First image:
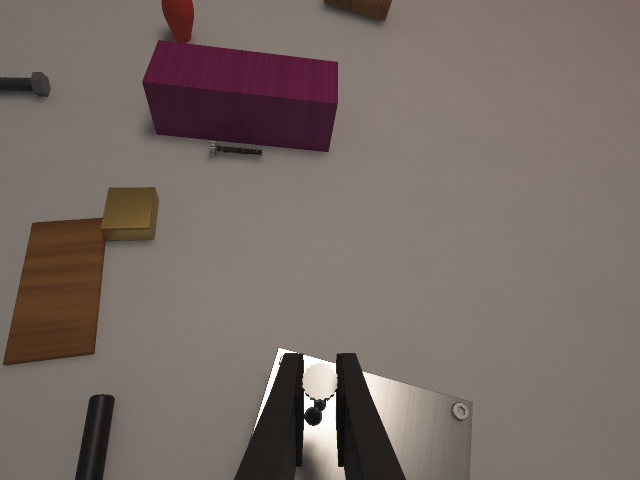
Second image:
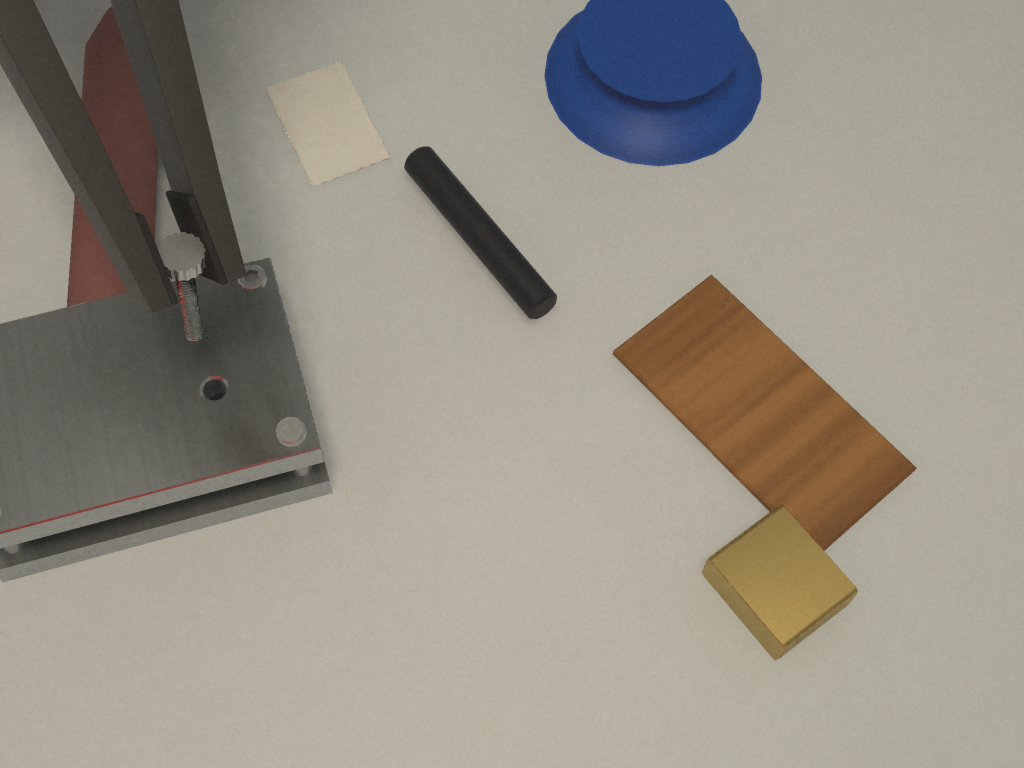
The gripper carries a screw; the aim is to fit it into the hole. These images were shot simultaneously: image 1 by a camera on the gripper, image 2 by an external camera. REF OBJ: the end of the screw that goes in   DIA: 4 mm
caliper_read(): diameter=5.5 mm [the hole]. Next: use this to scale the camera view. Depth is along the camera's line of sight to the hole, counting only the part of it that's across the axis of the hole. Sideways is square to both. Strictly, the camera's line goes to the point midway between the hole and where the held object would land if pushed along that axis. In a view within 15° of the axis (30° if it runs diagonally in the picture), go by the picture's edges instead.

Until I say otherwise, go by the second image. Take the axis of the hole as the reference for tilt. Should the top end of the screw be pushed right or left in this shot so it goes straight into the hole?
Left.

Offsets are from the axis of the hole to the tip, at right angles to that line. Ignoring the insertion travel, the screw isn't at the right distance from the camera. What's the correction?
Bring it closer to the camera.

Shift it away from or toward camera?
Toward
